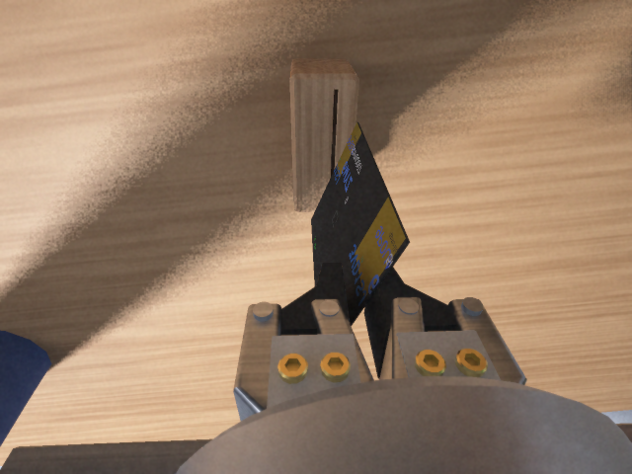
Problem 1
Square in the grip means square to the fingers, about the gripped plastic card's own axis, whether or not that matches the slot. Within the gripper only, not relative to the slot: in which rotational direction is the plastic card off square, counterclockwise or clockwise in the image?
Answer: Clockwise

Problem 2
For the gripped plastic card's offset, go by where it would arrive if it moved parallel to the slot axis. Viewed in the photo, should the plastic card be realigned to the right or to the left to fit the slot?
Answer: Right

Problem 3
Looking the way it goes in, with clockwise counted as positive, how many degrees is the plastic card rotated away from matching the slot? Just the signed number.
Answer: +21

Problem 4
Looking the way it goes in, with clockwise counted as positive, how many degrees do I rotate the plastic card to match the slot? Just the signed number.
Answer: -21

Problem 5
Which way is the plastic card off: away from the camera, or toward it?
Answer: away

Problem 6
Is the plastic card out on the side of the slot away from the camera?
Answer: Yes

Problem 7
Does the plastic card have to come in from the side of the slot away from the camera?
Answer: Yes
